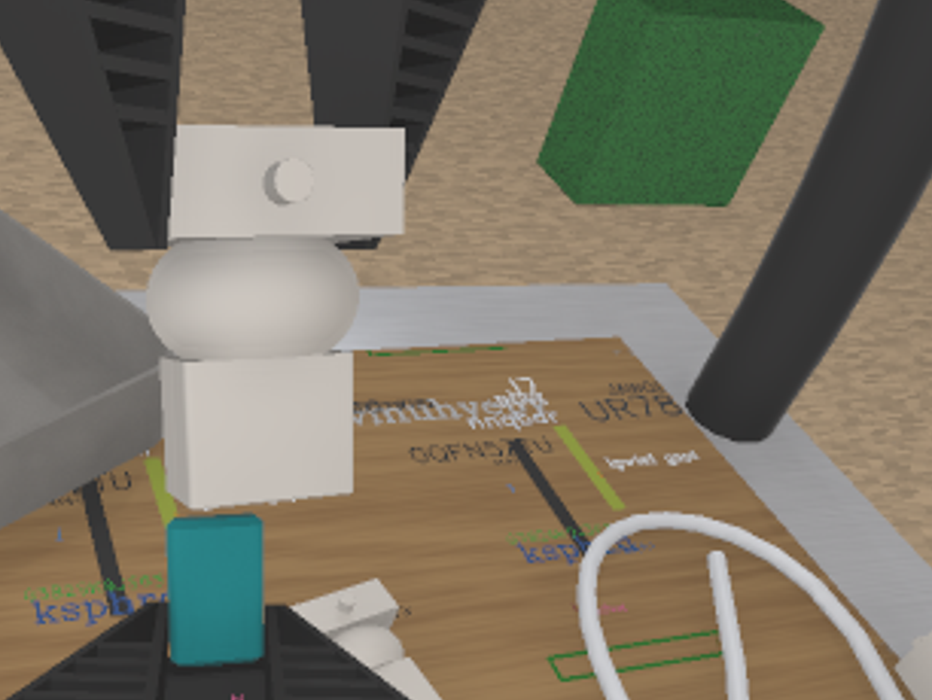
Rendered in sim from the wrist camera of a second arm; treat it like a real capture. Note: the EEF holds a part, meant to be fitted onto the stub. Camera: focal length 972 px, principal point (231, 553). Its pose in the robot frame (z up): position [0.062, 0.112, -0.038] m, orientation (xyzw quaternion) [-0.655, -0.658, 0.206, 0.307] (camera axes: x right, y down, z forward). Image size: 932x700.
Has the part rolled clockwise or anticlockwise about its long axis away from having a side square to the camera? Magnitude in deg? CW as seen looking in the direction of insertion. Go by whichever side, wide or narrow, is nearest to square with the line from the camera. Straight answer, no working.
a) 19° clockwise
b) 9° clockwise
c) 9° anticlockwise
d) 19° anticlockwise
d
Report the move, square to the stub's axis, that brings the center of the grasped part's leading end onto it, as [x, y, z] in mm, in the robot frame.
[-0.9, -6.6, -1.4]
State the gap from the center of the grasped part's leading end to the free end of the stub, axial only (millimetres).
3.9
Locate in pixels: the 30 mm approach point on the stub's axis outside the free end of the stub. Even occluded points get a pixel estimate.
(210, 315)
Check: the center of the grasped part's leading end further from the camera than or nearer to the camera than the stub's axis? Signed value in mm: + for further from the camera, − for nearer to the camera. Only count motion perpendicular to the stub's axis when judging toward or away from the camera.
-0.8
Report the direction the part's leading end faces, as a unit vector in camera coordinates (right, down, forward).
[0.03, 0.96, 0.26]
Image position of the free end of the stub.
(214, 516)
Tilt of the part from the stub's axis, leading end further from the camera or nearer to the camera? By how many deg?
2° nearer
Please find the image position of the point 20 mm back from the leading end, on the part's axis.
(254, 358)
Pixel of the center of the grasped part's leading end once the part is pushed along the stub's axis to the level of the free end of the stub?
(258, 517)
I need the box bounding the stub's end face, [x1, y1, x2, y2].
[173, 513, 255, 520]
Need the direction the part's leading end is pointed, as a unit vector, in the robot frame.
[0.53, 0.12, -0.84]
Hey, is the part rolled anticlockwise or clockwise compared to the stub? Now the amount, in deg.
9° anticlockwise
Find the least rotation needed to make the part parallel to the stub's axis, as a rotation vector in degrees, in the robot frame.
[-1, 2, 0]
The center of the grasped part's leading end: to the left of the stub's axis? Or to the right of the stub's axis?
Right
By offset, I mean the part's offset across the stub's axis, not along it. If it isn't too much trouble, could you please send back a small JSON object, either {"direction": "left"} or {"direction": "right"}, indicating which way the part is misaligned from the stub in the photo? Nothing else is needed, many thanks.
{"direction": "right"}
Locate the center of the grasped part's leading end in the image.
(258, 492)
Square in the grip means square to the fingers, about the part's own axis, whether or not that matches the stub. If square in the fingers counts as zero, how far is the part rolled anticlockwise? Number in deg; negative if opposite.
-29
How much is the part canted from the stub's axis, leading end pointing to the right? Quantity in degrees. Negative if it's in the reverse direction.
+1
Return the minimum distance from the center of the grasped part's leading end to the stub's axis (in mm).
6.8
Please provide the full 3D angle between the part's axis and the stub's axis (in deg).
2
